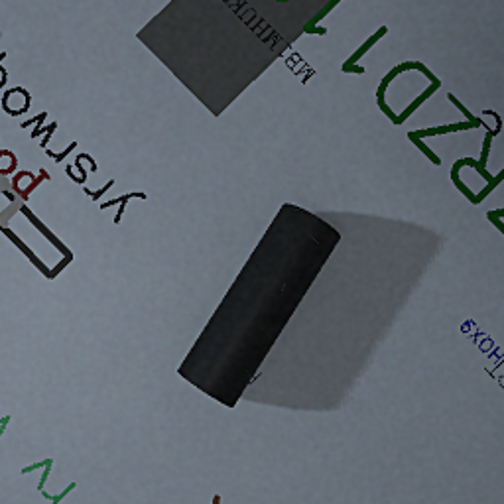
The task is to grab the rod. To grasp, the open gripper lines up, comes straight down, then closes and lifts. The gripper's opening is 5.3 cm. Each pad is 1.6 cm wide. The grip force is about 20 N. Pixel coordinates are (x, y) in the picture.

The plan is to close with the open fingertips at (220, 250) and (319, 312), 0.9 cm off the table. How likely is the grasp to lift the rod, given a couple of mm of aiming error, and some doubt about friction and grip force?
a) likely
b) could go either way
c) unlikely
a
